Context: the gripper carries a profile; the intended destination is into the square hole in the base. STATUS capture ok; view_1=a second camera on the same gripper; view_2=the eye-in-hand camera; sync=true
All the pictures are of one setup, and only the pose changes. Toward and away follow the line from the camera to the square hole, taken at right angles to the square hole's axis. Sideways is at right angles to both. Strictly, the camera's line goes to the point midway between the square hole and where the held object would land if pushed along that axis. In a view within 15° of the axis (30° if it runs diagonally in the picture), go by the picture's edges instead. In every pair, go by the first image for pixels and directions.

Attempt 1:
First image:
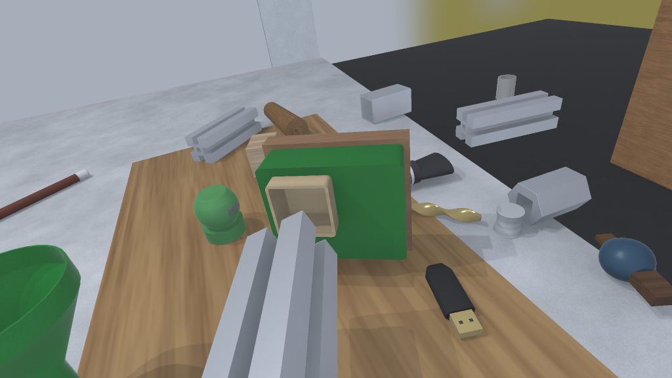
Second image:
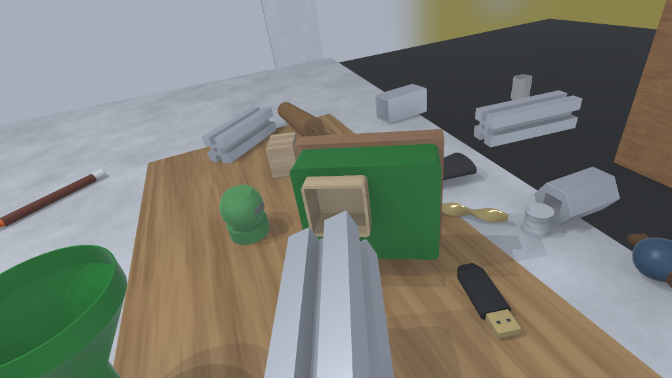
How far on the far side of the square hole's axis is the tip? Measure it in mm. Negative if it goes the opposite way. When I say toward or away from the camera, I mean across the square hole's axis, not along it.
-4.0

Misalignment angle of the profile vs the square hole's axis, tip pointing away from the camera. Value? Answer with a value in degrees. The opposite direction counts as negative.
4

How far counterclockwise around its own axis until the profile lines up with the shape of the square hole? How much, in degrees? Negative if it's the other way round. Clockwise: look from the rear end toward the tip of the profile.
-22
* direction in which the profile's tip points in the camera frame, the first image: [0.00, -0.55, 0.84]
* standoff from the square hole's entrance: 28.6 mm

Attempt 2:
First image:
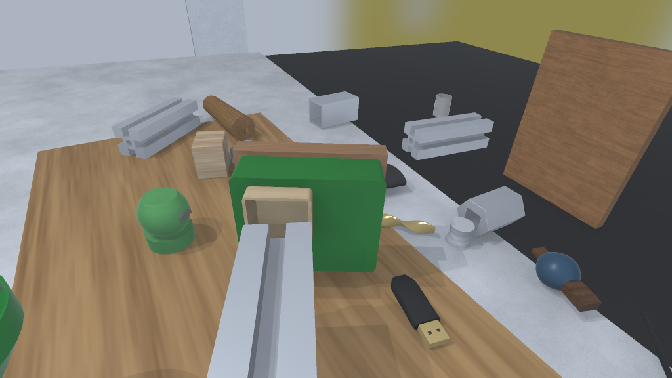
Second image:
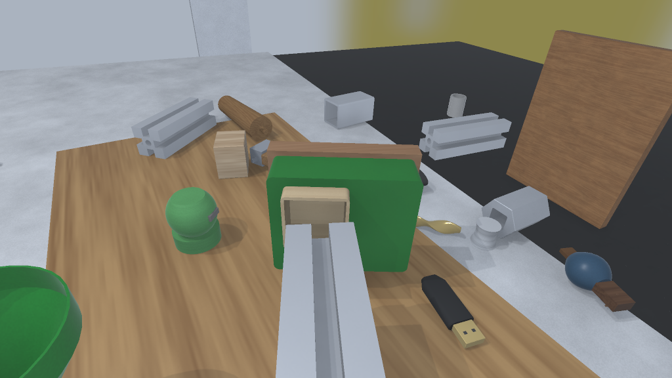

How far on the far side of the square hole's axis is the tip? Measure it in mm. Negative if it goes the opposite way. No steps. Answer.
-1.5

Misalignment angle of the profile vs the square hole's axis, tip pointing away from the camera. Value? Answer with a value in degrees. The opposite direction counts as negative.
3

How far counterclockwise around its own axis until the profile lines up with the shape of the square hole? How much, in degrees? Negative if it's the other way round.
-1
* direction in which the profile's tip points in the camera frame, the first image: [-0.08, -0.52, 0.85]
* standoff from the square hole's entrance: 18.5 mm
